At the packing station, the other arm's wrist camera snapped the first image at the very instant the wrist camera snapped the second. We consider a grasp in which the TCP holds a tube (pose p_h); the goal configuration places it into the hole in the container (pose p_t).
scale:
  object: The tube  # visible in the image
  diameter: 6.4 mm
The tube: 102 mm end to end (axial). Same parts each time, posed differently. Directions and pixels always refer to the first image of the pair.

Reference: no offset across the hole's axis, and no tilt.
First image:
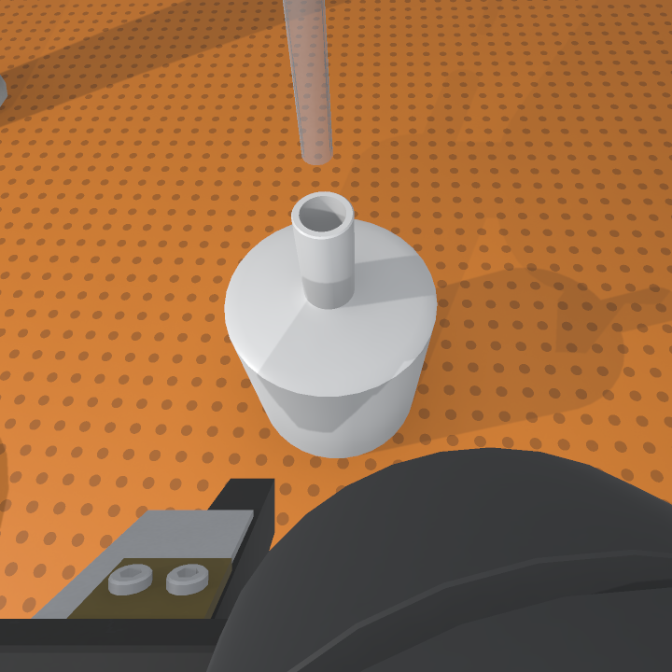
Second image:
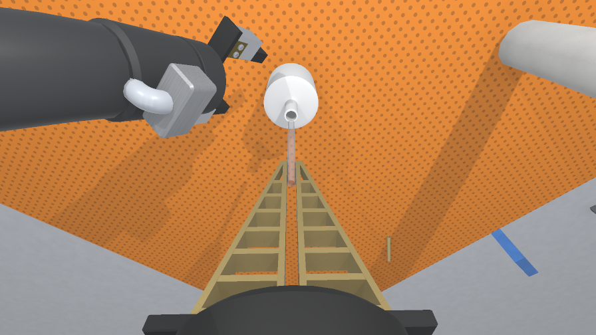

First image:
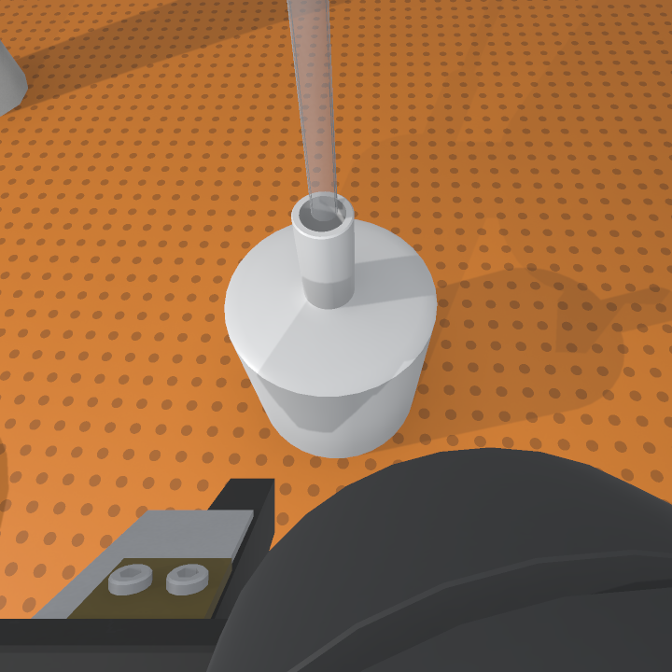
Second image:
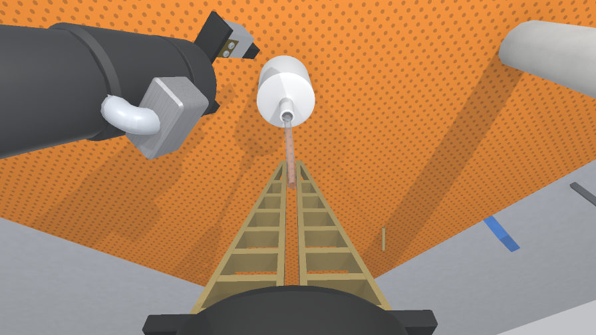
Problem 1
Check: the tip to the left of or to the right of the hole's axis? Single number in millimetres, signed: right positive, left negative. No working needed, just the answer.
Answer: 0.5
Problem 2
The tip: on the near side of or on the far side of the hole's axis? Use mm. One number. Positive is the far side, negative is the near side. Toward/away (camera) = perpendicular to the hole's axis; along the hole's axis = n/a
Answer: 0.4
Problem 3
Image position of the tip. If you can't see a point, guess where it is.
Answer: (324, 211)
